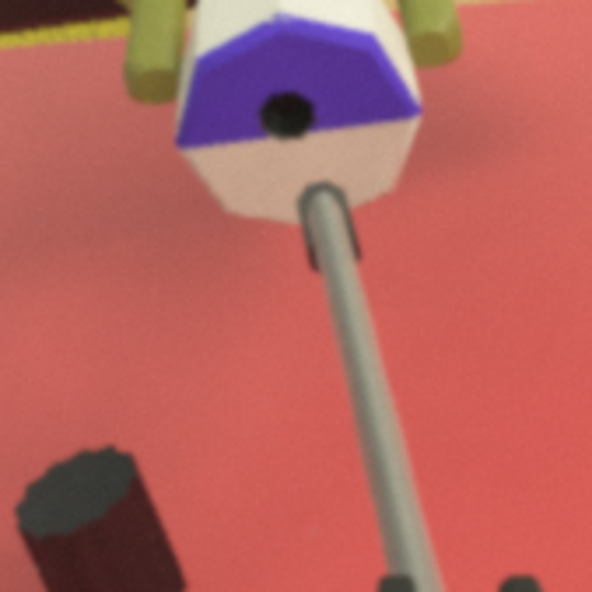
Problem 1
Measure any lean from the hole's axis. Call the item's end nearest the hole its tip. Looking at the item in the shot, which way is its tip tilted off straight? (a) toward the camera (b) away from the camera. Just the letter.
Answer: b
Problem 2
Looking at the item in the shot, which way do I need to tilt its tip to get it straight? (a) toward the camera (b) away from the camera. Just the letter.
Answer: a
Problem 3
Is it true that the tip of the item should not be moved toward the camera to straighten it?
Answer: No
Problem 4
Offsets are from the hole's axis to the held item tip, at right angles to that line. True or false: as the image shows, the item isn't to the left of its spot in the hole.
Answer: True
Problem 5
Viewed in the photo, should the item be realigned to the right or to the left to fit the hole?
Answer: Left
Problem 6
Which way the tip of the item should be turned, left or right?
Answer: It should be turned to the right.
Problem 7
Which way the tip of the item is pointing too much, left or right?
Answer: It points too much to the left.
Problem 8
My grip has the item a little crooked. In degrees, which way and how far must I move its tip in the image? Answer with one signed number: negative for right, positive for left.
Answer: -5.0°
